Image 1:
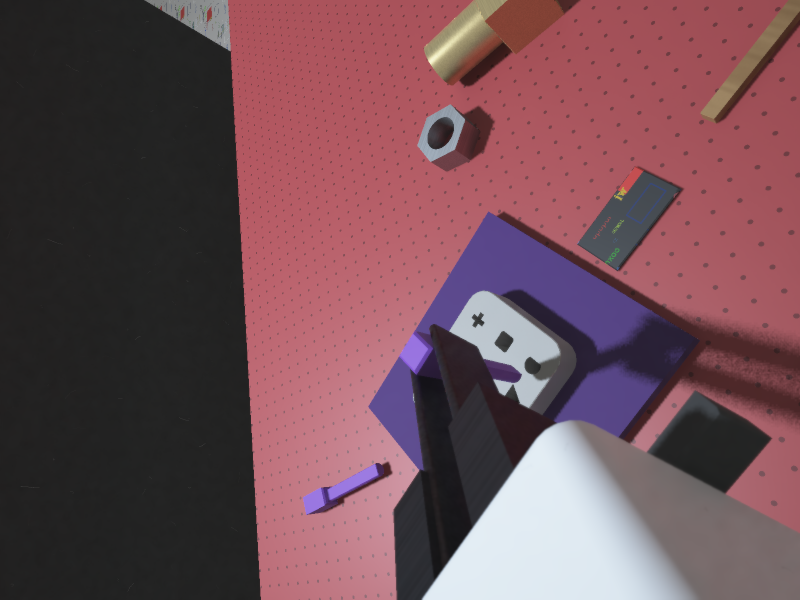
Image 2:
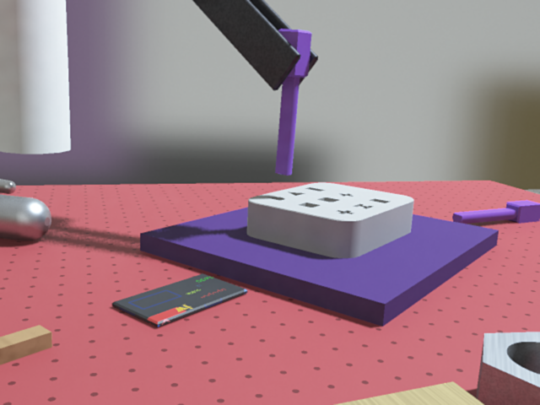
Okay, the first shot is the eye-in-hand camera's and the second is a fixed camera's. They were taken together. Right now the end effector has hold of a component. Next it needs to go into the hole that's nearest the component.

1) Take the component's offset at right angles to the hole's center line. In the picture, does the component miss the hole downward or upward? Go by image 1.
It misses downward in the picture.

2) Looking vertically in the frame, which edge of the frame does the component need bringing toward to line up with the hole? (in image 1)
The top edge

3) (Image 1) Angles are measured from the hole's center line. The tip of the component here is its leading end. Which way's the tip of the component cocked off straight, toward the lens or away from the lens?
Toward

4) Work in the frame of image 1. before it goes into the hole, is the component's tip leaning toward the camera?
yes

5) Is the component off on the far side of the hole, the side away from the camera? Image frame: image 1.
Yes
